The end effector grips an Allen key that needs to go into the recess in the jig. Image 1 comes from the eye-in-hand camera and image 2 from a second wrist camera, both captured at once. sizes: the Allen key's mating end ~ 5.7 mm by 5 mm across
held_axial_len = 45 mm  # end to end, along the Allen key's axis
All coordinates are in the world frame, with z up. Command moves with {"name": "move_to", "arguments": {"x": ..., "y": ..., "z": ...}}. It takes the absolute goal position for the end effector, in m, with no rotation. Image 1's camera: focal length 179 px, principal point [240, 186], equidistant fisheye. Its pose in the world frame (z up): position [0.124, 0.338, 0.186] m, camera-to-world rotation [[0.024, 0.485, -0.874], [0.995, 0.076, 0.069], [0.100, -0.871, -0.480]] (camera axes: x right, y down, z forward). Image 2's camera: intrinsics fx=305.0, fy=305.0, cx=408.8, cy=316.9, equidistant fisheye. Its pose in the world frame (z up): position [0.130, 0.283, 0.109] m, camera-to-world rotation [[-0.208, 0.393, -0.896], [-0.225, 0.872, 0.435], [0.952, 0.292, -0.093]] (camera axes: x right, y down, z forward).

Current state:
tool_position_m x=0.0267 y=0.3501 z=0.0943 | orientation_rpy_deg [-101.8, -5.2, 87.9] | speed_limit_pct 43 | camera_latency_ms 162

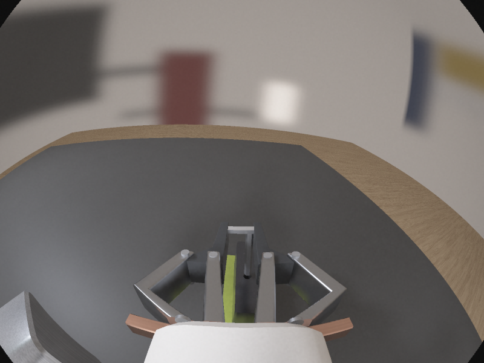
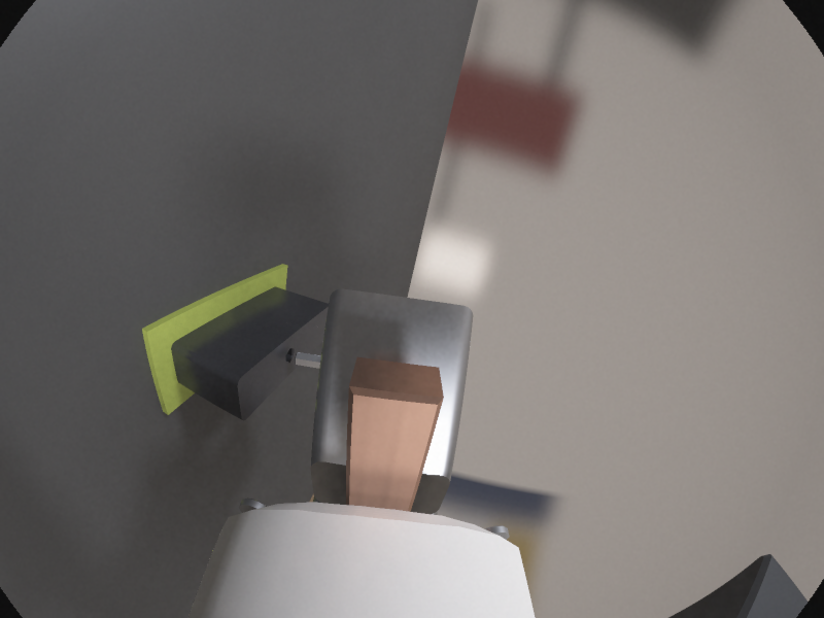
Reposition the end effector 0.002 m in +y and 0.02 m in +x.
{"name": "move_to", "arguments": {"x": 0.0467, "y": 0.3521, "z": 0.0943}}
